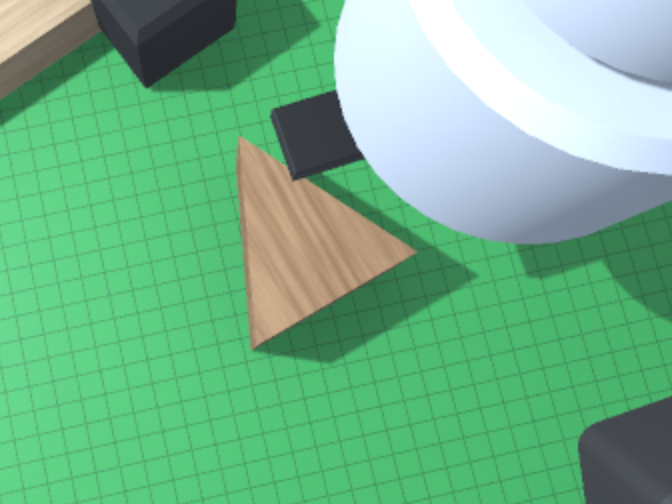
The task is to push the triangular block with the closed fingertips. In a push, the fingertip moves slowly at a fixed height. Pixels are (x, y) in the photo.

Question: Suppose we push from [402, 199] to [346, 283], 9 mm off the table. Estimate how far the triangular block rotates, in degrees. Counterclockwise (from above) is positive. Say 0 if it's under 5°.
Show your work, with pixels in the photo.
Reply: In the photo, it goes mostly down.
The center of mass is at [298, 252]. Projected to the push's height, it's at [295, 256].
The push's line passes right of the center of mass.
Pushing down, right of the center of mass, turns it clockwise.
Answer: -43
